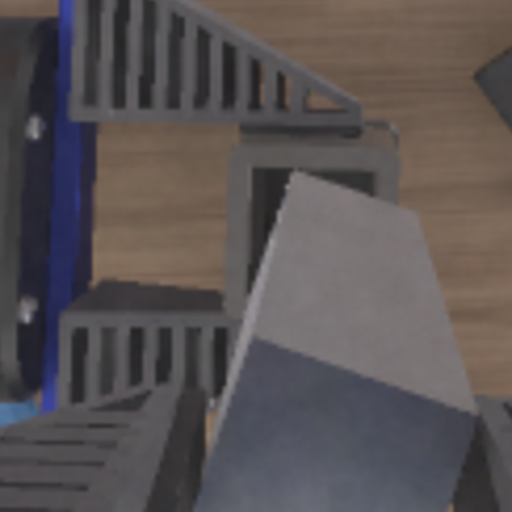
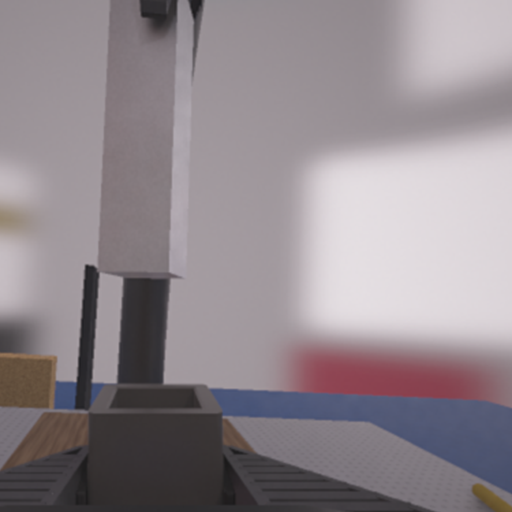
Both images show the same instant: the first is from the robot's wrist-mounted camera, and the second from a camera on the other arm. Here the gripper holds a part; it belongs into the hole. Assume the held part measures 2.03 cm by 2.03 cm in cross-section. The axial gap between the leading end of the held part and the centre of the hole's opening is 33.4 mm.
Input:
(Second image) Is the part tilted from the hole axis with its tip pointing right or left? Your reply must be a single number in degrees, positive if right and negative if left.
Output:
-2
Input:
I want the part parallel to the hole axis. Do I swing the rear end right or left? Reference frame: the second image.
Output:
left
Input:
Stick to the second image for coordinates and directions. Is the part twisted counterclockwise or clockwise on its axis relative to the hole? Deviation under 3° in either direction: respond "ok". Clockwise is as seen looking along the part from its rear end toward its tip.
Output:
clockwise
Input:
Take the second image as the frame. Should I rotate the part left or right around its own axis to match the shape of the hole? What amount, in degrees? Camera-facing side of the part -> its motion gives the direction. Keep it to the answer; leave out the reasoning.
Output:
17° right
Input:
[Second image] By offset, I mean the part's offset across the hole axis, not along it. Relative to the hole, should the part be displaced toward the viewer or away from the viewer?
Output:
Toward the viewer
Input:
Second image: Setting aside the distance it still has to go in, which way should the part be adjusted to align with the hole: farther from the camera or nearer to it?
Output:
Nearer
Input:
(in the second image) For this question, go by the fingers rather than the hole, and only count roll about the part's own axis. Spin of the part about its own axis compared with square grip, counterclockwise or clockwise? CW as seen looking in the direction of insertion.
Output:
clockwise
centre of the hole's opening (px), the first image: (311, 233)
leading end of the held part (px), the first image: (334, 252)
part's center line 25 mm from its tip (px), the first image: (332, 297)
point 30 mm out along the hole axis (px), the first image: (305, 268)
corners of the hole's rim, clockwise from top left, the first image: (251, 167), (376, 171), (373, 299), (247, 294)
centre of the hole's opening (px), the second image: (155, 396)
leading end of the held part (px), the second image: (144, 275)
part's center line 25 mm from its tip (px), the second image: (147, 191)
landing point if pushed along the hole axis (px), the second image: (144, 392)
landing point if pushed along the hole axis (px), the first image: (337, 216)
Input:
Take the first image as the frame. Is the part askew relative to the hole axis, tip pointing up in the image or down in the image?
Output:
up
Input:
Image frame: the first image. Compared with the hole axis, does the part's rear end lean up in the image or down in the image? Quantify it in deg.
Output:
2° down
